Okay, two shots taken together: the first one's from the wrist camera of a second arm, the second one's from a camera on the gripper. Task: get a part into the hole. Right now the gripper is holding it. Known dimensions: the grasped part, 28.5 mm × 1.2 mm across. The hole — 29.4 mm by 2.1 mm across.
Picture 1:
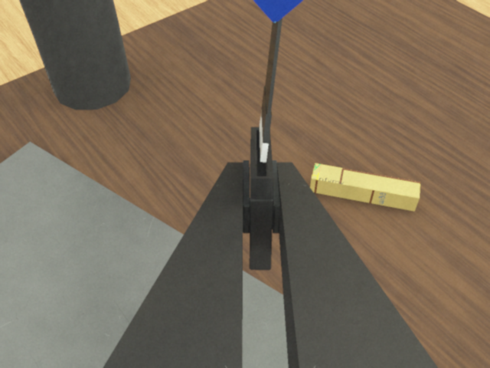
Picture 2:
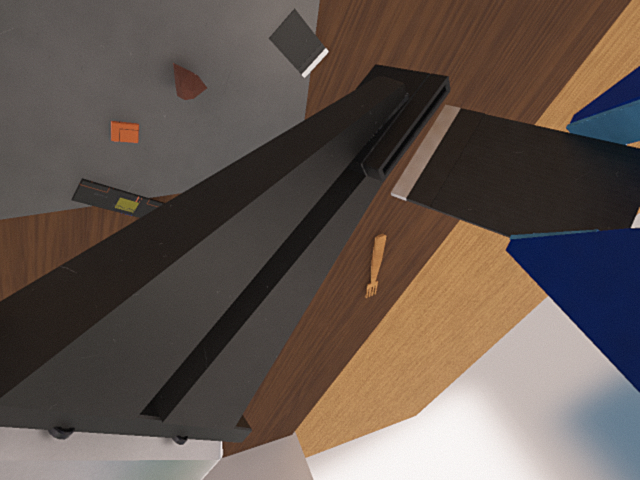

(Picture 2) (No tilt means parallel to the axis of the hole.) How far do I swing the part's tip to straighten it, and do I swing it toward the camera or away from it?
7.2°, away from the camera
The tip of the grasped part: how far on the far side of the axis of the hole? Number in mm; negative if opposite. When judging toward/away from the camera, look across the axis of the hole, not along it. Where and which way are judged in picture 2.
-2.8
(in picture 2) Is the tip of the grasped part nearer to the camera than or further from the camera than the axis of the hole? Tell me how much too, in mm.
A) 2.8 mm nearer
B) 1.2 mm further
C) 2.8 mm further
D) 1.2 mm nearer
A
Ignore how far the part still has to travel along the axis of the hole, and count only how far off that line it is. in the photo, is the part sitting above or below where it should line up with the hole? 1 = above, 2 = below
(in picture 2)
2
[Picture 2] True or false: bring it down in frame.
False
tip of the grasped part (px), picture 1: (262, 141)
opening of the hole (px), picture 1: (260, 149)
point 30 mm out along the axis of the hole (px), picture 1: (263, 21)
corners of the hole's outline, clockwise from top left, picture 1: (256, 128), (264, 128), (266, 175), (257, 175)
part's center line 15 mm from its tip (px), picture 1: (270, 76)
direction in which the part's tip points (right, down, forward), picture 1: [-0.10, 0.93, 0.36]
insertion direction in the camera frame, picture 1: [0.00, 0.90, 0.44]
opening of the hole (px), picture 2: (416, 128)
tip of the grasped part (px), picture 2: (419, 148)
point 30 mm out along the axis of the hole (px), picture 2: (538, 161)
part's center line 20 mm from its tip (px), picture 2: (501, 172)
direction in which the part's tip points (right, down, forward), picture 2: [-0.79, -0.38, 0.48]
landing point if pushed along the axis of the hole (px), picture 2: (405, 144)
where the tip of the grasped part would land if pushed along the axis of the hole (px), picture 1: (262, 158)
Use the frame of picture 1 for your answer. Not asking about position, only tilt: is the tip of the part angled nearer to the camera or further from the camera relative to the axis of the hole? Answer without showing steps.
nearer
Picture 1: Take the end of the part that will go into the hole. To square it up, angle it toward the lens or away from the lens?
Away from the lens
